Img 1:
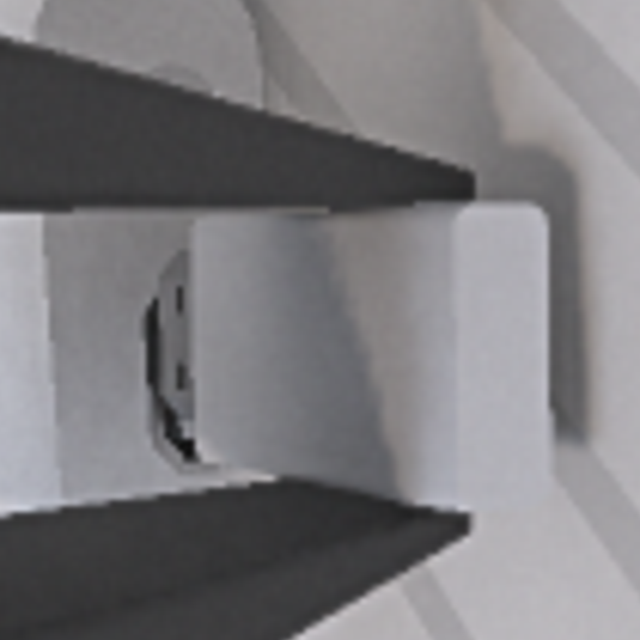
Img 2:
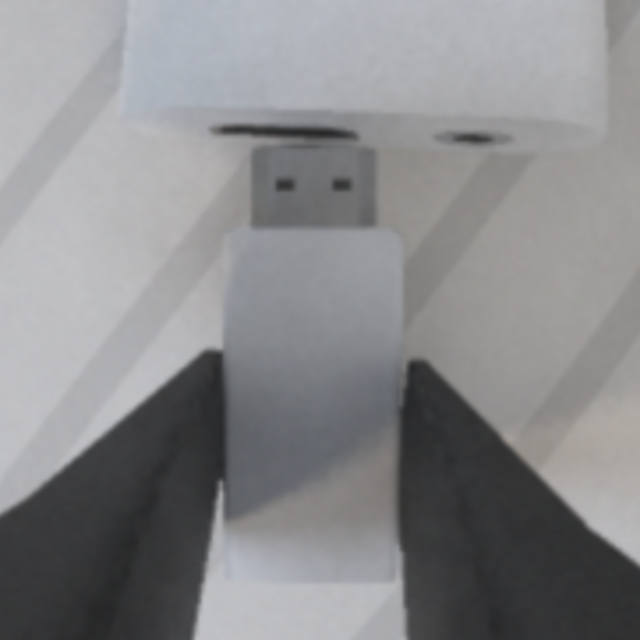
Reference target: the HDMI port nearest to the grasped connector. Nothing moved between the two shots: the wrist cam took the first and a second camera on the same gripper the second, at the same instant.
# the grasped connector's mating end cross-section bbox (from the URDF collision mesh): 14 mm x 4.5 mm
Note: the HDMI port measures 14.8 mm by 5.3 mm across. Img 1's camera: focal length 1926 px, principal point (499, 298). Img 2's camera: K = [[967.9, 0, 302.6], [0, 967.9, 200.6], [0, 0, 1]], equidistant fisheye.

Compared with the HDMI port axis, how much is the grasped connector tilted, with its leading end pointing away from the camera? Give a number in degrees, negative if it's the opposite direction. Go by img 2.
-2
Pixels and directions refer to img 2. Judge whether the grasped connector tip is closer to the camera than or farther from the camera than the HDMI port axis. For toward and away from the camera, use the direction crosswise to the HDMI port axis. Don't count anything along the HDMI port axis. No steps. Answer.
closer
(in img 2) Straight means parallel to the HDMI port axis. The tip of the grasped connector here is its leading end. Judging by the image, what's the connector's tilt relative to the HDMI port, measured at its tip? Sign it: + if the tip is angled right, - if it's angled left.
-2°
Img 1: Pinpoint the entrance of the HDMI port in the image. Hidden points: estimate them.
(189, 375)
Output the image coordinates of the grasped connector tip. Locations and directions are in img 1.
(184, 334)
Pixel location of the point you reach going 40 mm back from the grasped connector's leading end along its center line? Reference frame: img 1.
(436, 352)
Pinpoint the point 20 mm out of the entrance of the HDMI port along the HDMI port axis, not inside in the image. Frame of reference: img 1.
(291, 399)
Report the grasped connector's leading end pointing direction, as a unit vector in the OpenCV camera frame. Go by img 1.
[-0.55, -0.01, 0.83]
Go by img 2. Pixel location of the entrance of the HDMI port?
(282, 131)
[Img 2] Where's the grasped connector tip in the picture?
(314, 149)
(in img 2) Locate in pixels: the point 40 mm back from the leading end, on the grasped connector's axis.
(311, 506)
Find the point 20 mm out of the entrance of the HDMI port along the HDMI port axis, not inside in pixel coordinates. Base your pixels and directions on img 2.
(273, 308)
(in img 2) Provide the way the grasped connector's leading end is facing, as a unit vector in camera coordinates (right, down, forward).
[0.01, -1.00, 0.09]
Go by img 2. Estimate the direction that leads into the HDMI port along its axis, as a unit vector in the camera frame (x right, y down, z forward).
[0.05, -0.99, 0.12]
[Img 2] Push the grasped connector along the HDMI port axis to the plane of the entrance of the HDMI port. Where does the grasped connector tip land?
(315, 130)
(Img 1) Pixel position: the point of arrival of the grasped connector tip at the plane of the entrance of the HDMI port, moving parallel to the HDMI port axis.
(174, 332)
